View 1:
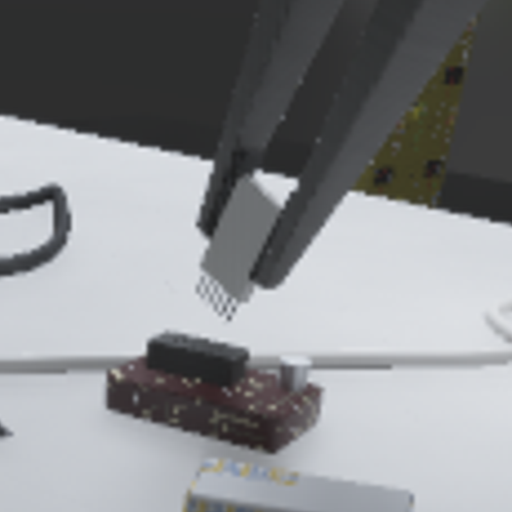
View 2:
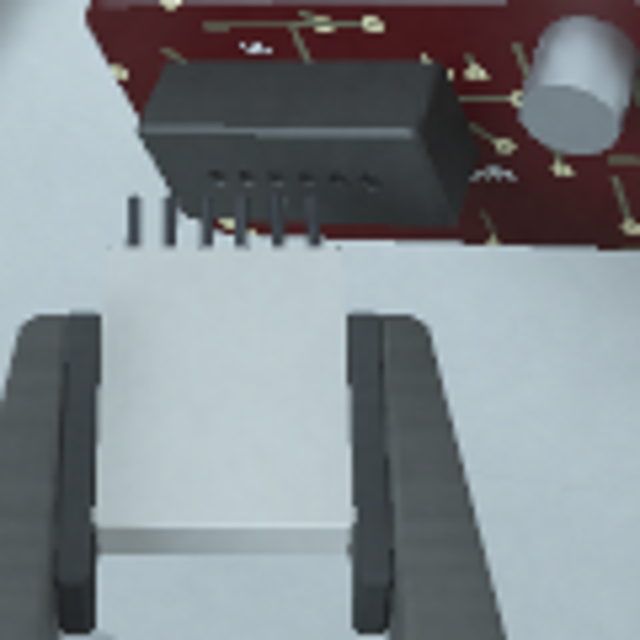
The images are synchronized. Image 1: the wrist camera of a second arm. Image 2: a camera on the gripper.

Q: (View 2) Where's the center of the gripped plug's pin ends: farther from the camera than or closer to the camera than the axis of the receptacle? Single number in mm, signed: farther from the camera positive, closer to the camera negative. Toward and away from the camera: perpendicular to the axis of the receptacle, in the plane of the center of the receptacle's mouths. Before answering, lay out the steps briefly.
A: View 2: tip at (223, 199), receptacle at (292, 179)
View 1: tip at (211, 307), receptacle at (198, 343)
Let g be the gap along the axis, d the offset away from view 2's camera, and s the offset to the right in view 2
s ≈ -4.1 mm
In view 2 it looks 3.2 mm out along the axis: 0.82 g + 0.57 d + 0.01 s = 3.2
In view 1 it looks 2.3 mm across the axis (right is positive): -0.86 d + 0.51 s = 2.3
Solving: g = 7.5 mm, d = -5.1 mm
Answer: -5.1

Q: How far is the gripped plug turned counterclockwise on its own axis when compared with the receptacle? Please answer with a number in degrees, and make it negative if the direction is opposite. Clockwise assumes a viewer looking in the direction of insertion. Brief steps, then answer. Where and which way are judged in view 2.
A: Across its tip, its midline runs from (130, 199) to (317, 199)
Matched to the receptacle, that would run from (137, 221) to (312, 176)
So it's rolled about 20° clockwise
Answer: -20

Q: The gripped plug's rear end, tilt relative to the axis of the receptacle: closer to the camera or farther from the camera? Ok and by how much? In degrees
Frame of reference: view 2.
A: 12° closer

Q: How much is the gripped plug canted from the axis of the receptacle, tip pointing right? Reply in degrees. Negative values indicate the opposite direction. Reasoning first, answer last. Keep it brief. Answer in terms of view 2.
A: Tip at (223, 199)
20 mm back along its center line: (223, 419)
If it were straight, that would be at (127, 428)
The difference has a component of 85.8 px right
At about 15.08 px/mm, that's 85.8 / 15.08 = 5.7 mm
Its rear end leans asin(5.7 / 20) = 17° that way, so its tip points left
Answer: -17
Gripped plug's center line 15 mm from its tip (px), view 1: (238, 252)
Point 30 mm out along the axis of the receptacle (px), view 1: (212, 216)
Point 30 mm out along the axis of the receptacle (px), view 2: (157, 513)
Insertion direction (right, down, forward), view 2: [0.32, -0.78, 0.53]
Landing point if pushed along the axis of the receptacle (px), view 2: (257, 121)
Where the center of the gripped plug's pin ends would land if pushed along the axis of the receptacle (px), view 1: (208, 337)

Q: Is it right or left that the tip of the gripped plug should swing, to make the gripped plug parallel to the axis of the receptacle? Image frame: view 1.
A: Right

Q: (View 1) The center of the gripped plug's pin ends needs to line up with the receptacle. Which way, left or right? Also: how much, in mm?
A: 2.3 mm left
